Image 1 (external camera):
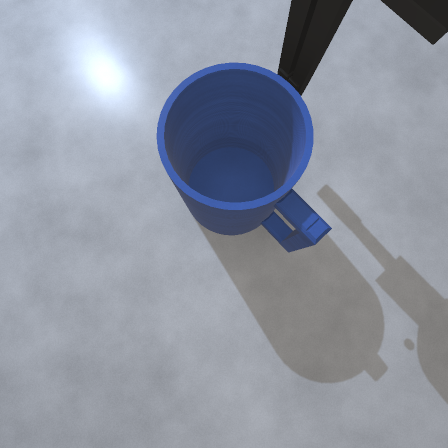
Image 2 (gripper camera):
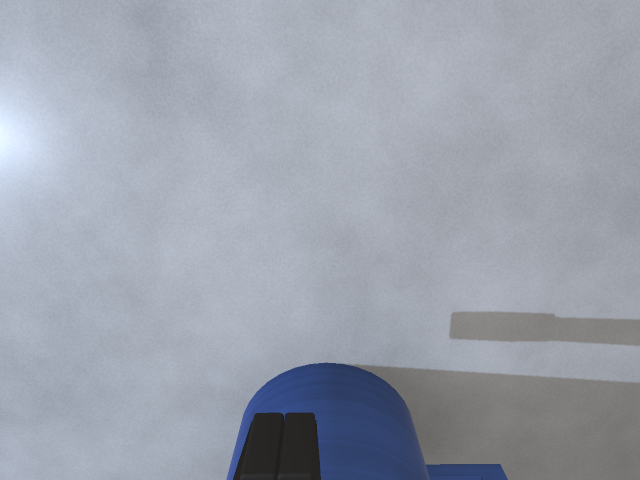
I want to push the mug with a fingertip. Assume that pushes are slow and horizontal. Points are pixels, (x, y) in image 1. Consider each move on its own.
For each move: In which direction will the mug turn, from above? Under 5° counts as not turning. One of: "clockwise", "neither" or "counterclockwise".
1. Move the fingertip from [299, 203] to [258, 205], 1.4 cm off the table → clockwise
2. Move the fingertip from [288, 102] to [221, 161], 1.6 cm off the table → counterclockwise
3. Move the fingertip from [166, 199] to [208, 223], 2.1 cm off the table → counterclockwise
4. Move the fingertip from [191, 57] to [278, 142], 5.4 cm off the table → clockwise
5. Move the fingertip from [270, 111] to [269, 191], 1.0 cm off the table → clockwise
